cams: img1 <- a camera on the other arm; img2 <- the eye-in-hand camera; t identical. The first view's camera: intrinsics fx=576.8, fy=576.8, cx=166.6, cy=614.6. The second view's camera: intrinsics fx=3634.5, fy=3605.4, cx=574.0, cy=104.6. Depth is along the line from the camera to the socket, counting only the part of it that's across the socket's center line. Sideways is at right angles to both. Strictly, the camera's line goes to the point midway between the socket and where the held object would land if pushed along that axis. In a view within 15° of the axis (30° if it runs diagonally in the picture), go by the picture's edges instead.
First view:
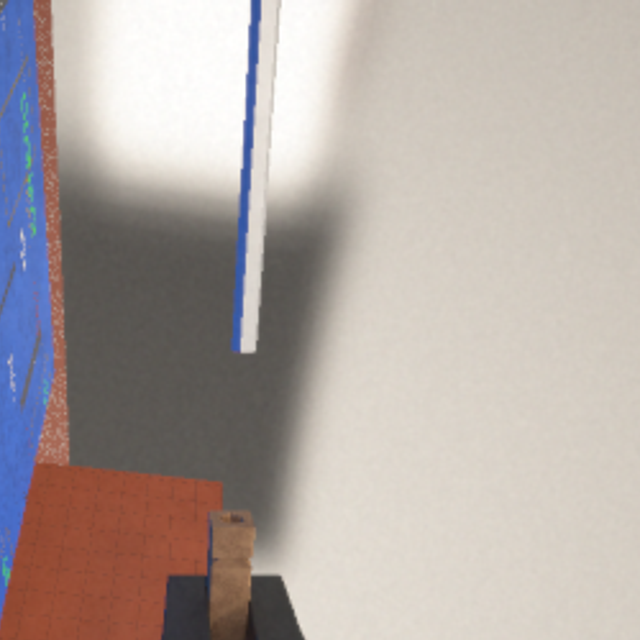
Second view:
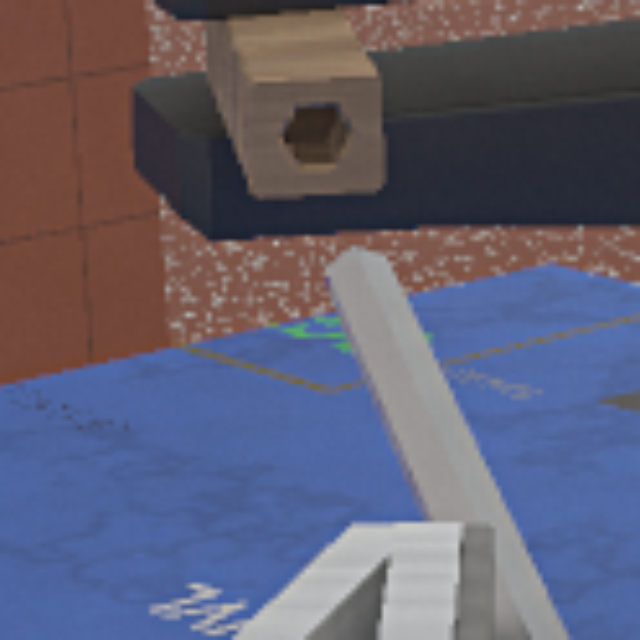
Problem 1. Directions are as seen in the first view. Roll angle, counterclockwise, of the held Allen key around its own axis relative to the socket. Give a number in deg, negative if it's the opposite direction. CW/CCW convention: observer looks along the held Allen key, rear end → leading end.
-22
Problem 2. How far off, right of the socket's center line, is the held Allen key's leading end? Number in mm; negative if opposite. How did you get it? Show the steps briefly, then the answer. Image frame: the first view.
Leading end at (243, 351), socket at (231, 518)
Gap along the axis ≈ 23.3 mm
Pushed straight in, it lands at (233, 515)
Its miss has a component of 1.6 px right
Scale that way ≈ 6.51 px/mm
Offset = 1.6 / 6.51 = 0.2 mm
=> 0.2
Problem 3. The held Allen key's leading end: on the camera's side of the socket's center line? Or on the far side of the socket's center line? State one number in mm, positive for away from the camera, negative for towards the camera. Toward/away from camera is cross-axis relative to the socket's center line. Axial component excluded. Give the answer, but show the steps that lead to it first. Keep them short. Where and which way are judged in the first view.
The first view: leading end at (243, 351), socket at (231, 518)
The second view: leading end at (357, 276), socket at (317, 137)
Let g be the gap along the axis, d the offset away from the first view's camera, and s the offset to the right in the first view
s ≈ 0.2 mm
In the first view it looks 22.2 mm out along the axis: 0.93 g + 0.37 d = 22.2
In the second view it looks -1.0 mm across the axis (right is positive): -0.87 d + 0.49 s = -1.0
Solving: g = 23.4 mm, d = 1.3 mm
=> 1.3
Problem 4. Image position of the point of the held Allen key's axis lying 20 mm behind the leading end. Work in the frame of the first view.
(255, 164)
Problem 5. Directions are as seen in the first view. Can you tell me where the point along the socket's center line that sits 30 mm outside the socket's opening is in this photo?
(245, 295)
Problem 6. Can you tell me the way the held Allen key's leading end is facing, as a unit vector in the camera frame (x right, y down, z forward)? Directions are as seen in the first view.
[0.00, 0.85, 0.52]
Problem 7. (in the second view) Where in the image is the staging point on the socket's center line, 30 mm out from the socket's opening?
(407, 331)
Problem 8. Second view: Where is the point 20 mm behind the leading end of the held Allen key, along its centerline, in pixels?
(428, 434)
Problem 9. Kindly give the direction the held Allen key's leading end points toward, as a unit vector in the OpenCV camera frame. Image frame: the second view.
[-0.20, -0.29, 0.94]
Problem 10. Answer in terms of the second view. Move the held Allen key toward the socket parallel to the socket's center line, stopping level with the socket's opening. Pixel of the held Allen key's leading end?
(293, 131)
